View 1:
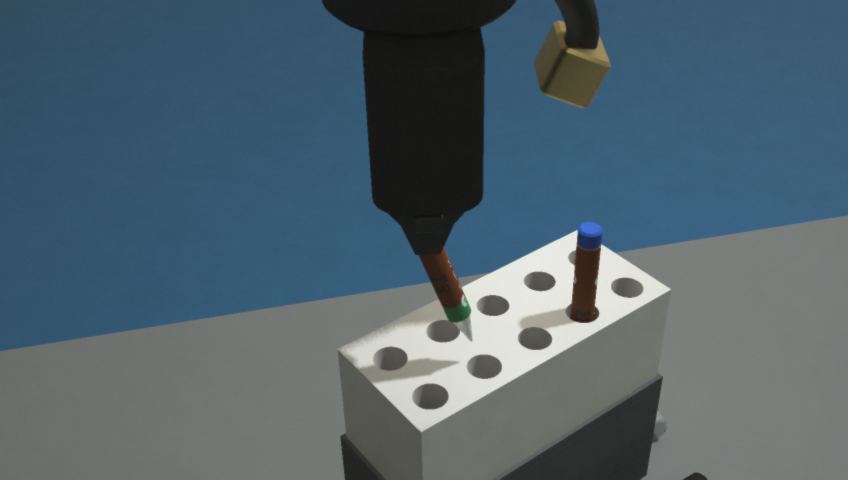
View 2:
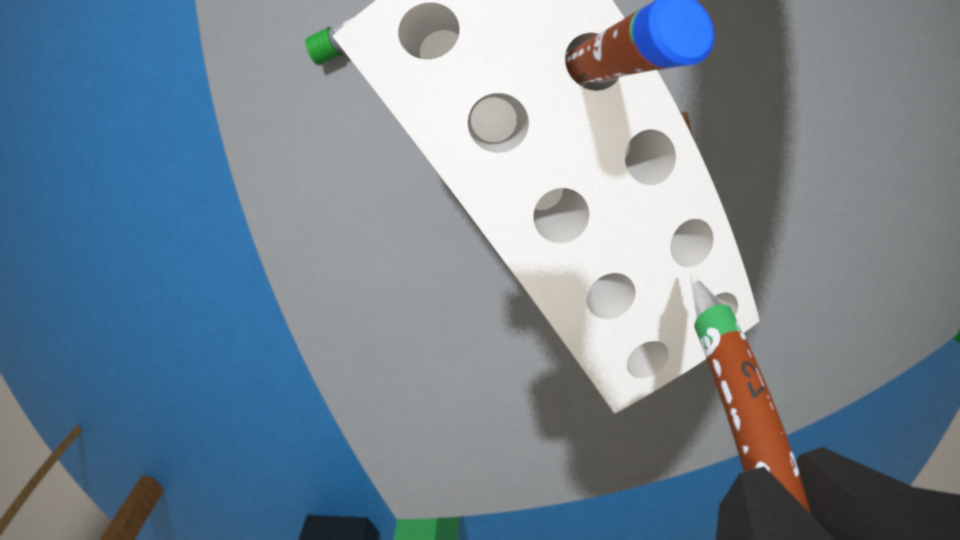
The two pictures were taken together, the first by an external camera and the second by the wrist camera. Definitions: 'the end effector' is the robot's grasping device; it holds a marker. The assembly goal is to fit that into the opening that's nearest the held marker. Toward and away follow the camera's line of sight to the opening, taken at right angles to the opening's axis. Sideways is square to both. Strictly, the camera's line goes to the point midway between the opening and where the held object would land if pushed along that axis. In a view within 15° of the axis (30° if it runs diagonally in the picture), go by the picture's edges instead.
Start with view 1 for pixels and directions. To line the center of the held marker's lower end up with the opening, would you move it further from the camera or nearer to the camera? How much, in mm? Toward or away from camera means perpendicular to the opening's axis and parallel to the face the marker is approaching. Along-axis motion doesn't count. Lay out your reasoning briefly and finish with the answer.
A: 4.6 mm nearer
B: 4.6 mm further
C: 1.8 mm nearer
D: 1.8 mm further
View 1: leading end at (471, 340), opening at (484, 366)
View 2: leading end at (691, 274), opening at (692, 243)
Let g be the gap along the axis, d the offset away from view 1's camera, and s the offset to the right in view 1
s ≈ -5.8 mm
In view 1 it looks 11.0 mm out along the axis: 0.73 g + 0.69 d + 0.01 s = 11.0
In view 2 it looks 4.8 mm out along the axis: 0.58 g - 0.74 d - 0.33 s = 4.8
Solving: g = 10.8 mm, d = 4.6 mm
Answer: A
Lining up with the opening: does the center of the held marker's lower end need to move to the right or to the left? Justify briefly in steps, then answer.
Leading end at (471, 340), opening at (484, 366)
Gap along the axis ≈ 10.9 mm
Pushed straight in, it lands at (471, 359)
Its miss has a component of 12.9 px to the left
Scale that way ≈ 2.25 px/mm
Offset = 12.9 / 2.25 = 5.7 mm
Answer: right
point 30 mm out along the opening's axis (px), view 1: (485, 314)
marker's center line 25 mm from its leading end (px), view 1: (452, 299)
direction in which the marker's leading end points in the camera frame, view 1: [0.35, 0.77, 0.54]
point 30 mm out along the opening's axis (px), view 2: (747, 285)
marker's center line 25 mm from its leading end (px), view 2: (724, 345)
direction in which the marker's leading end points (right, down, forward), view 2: [0.02, -0.67, 0.74]
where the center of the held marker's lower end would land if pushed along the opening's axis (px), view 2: (675, 260)
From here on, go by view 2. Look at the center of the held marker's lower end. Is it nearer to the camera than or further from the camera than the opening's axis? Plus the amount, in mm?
1.5 mm nearer
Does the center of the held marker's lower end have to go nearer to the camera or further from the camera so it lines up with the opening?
further
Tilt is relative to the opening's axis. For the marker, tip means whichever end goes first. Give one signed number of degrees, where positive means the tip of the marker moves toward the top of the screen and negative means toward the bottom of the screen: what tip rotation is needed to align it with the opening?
-17
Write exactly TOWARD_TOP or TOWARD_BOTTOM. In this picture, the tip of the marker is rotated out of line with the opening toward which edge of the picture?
TOWARD_TOP
